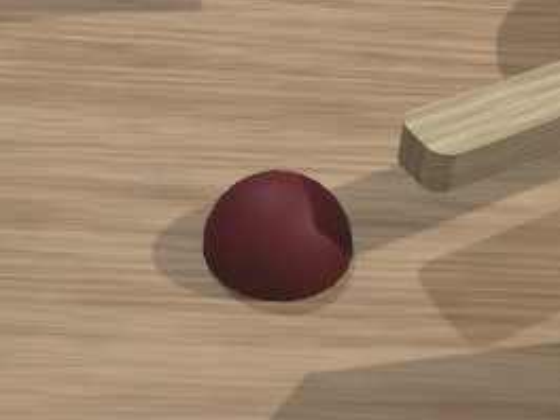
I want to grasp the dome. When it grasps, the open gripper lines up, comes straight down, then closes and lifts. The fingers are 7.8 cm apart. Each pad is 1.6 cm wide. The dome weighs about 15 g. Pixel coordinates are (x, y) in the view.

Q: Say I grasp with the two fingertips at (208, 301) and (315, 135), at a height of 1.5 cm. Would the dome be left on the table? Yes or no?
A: Yes
